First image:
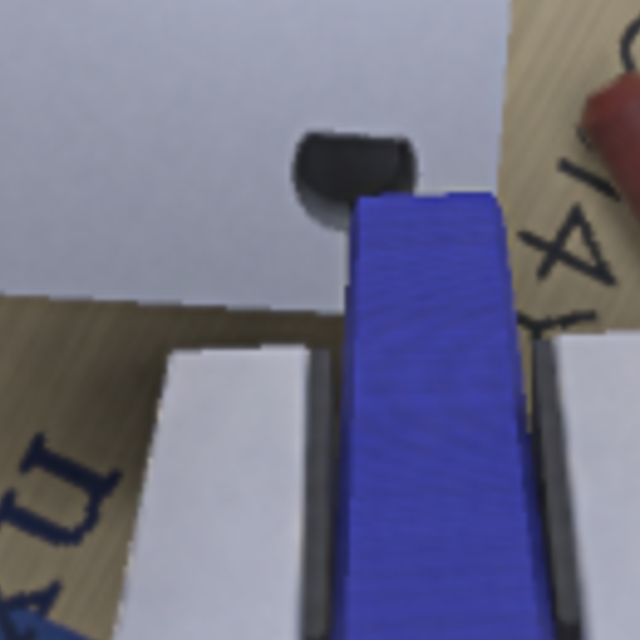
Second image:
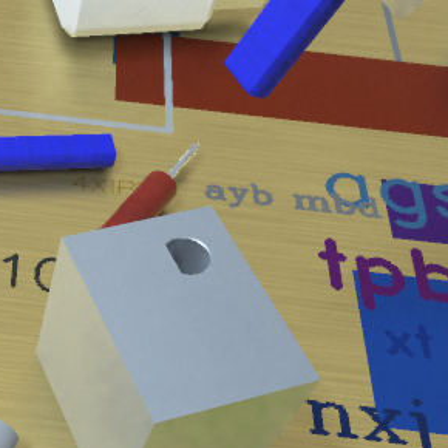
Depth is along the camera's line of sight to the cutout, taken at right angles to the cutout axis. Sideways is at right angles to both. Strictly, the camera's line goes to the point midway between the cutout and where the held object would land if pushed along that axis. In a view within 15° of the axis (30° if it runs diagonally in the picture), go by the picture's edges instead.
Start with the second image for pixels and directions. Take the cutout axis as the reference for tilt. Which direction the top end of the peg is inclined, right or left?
It is inclined to the right.
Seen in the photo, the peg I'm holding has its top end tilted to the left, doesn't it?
No
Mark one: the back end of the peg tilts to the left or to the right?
right
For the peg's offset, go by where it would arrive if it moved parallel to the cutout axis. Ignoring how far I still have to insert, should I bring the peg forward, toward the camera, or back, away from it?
I should bring it forward.
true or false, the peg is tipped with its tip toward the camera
true
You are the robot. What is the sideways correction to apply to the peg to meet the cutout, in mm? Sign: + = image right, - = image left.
+2.0 mm
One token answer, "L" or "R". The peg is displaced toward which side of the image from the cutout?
L
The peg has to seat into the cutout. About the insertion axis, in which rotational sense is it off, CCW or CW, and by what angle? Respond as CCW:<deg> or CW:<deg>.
CCW:7
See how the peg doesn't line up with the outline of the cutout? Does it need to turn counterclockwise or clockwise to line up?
clockwise
